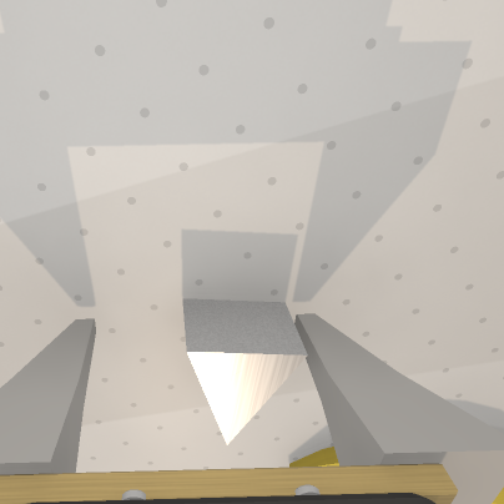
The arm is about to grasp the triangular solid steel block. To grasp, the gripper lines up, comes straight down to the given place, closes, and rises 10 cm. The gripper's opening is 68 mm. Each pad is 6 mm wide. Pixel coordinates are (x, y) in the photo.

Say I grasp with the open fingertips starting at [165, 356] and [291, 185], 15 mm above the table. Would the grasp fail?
Yes
